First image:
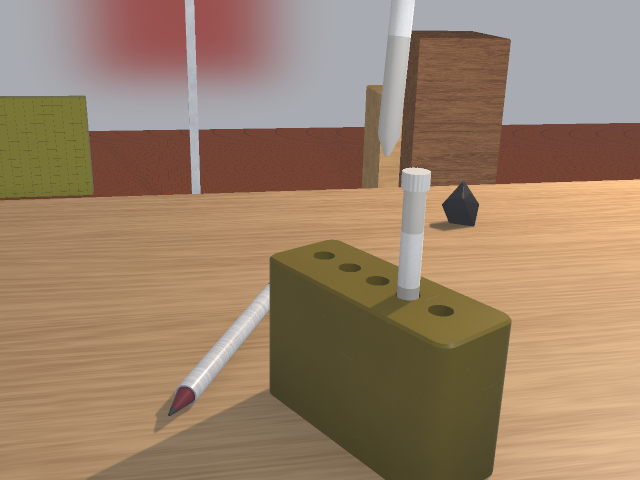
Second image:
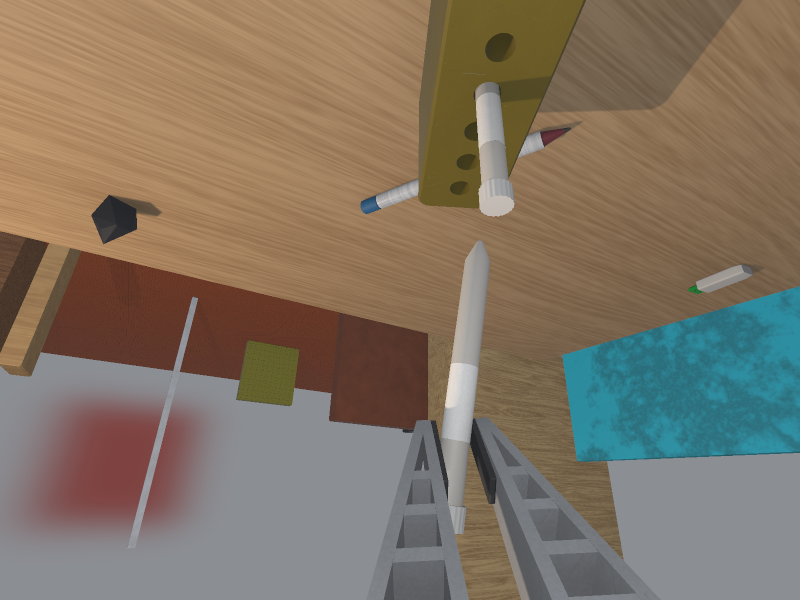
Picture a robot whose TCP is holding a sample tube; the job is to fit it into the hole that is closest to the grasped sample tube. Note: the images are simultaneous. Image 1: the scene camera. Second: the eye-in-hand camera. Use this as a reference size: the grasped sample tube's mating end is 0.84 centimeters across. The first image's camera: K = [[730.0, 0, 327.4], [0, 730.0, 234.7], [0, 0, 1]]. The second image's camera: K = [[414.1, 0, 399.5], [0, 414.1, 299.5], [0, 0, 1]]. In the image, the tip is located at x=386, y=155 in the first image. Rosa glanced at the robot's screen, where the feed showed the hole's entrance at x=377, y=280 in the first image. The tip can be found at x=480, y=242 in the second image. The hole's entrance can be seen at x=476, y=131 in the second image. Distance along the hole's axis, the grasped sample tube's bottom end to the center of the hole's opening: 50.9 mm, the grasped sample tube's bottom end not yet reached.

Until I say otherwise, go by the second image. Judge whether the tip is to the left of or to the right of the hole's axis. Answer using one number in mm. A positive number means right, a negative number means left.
-1.3
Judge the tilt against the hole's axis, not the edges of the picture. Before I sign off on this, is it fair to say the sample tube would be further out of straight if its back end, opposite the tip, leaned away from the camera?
Yes
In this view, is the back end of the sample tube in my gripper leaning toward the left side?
Yes
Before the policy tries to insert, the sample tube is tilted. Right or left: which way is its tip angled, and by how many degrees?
Right, 9 degrees
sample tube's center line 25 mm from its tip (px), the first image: x=393, y=88
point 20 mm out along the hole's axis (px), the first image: x=380, y=233
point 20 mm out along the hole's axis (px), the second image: x=479, y=171
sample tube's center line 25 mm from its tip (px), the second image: x=471, y=310
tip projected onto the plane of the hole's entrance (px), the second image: x=473, y=131
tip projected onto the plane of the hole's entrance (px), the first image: x=379, y=279
